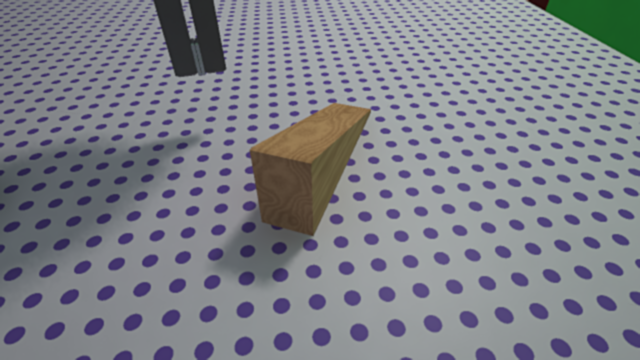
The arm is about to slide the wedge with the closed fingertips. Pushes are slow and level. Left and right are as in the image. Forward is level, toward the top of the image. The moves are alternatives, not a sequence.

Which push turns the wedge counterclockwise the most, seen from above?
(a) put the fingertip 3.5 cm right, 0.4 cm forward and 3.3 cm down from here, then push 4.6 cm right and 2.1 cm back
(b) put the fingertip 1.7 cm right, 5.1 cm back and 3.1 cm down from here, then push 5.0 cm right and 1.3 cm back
(b)

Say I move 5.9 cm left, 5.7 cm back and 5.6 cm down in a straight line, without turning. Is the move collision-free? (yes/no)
no

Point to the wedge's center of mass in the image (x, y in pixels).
(315, 154)
